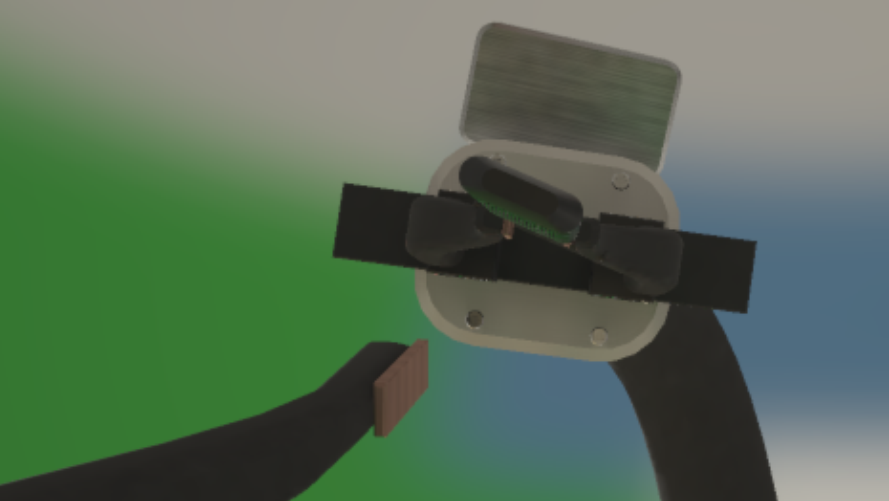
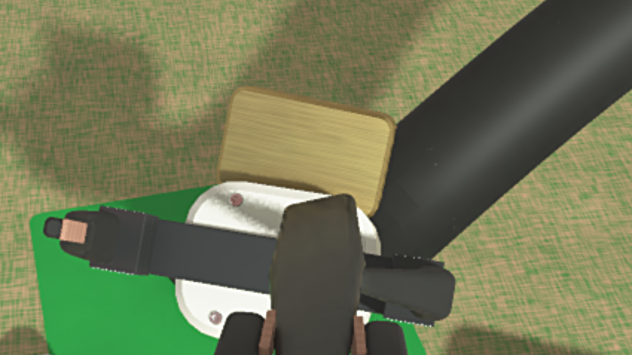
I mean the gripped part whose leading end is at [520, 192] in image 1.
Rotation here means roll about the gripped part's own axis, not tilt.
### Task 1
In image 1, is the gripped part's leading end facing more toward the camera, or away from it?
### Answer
Toward

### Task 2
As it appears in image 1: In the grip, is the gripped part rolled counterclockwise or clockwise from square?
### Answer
Clockwise

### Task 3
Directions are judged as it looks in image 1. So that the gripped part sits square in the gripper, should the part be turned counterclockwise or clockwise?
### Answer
Counterclockwise
